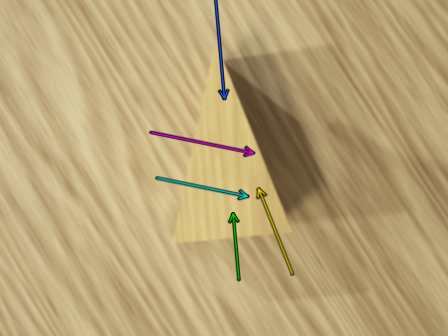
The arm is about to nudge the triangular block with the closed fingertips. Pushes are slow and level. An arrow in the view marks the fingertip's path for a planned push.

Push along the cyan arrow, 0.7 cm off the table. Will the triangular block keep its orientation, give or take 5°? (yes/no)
no
